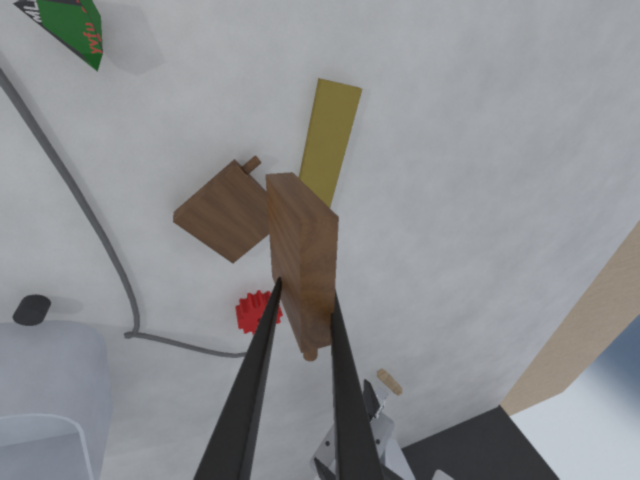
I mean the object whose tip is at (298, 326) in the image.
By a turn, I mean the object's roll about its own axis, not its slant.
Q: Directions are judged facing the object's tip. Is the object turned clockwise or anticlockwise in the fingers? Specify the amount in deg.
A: clockwise, 20°
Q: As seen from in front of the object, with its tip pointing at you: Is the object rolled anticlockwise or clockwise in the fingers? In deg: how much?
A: clockwise, 20°
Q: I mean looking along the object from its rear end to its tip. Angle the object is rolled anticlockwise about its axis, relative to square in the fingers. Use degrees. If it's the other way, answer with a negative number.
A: 20
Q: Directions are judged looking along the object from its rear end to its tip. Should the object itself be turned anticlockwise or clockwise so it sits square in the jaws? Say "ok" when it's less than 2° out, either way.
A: clockwise
